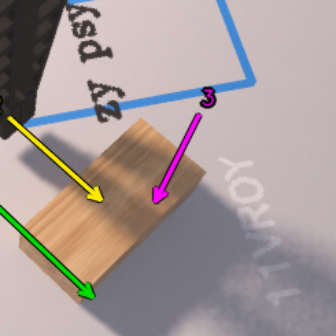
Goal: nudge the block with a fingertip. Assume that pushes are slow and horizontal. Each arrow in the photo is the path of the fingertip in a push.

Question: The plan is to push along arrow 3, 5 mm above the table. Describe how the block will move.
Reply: It slides, and turns clockwise by about 10° (seen from above).

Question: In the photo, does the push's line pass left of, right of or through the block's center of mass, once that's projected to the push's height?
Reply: Right of it

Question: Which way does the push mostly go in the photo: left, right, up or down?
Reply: down

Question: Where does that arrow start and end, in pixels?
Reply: From [198, 115] to [155, 200]
